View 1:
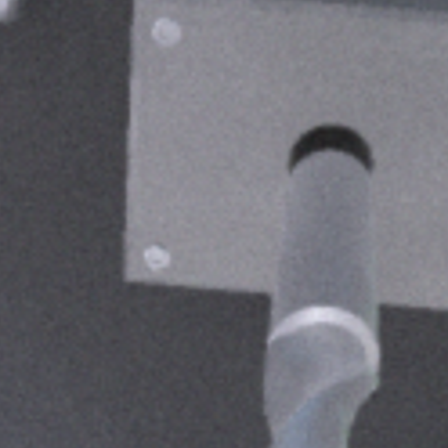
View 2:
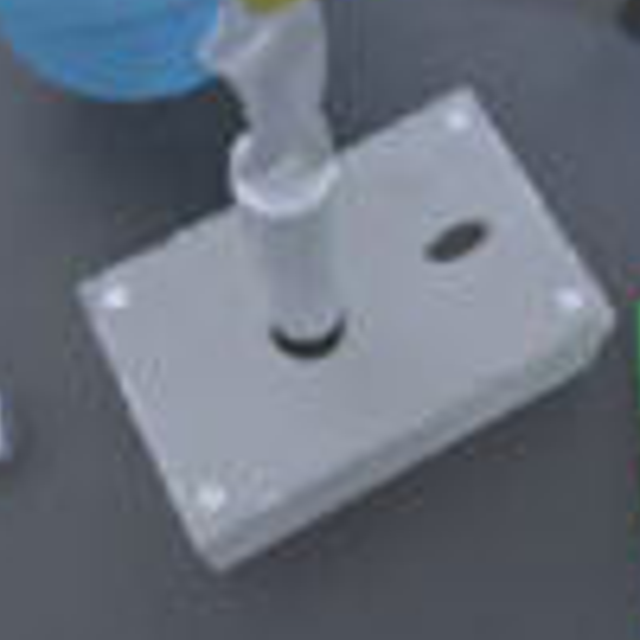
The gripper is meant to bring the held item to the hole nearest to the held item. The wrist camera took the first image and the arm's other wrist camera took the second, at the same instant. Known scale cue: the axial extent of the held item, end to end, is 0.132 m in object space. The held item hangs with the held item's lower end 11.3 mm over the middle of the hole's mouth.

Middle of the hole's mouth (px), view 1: x=330, y=165
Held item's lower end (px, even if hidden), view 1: x=329, y=189
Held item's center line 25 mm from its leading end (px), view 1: x=326, y=250
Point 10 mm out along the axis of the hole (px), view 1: x=329, y=186
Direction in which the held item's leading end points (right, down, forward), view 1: [0.11, -0.47, 0.88]
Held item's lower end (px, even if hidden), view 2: x=304, y=302
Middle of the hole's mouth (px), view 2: x=307, y=321
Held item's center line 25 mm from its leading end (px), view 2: x=296, y=252
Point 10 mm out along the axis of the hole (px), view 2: x=304, y=304
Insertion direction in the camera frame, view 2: [0.07, 0.46, 0.88]
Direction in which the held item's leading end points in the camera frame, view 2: [0.07, 0.46, 0.88]
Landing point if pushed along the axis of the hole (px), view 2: x=307, y=321
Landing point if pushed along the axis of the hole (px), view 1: x=330, y=165
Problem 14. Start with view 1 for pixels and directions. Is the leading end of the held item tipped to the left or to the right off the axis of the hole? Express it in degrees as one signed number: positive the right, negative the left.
0
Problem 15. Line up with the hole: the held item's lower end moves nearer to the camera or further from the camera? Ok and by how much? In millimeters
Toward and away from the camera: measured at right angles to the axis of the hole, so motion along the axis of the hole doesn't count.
0.0 mm
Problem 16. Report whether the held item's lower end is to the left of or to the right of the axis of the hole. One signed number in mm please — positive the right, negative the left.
0.0
